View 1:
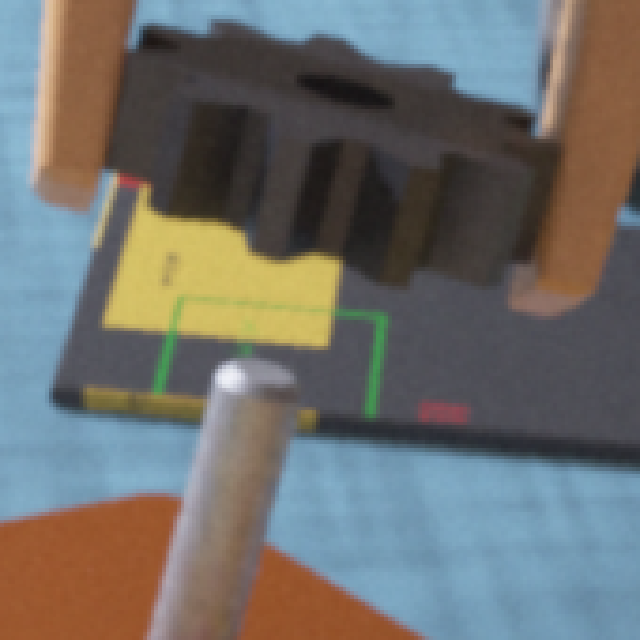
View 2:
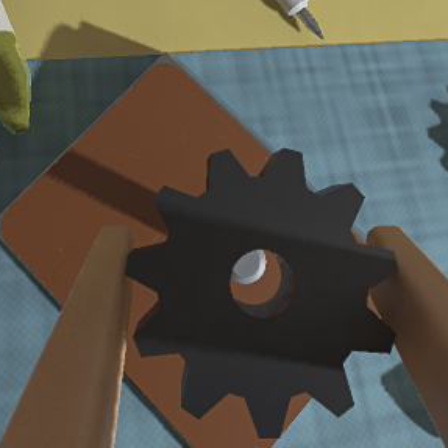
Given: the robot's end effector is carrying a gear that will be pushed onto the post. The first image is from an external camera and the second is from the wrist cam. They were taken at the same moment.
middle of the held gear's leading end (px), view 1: (316, 204)
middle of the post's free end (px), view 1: (263, 372)
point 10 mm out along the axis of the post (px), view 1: (284, 292)
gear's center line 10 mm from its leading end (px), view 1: (337, 121)
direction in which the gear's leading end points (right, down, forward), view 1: [-0.23, 0.91, 0.36]
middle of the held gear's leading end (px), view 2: (252, 274)
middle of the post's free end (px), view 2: (245, 261)
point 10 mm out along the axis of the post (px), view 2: (250, 266)
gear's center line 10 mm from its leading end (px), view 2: (259, 280)
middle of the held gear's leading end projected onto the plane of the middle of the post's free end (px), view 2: (241, 263)
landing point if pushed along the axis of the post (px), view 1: (271, 372)
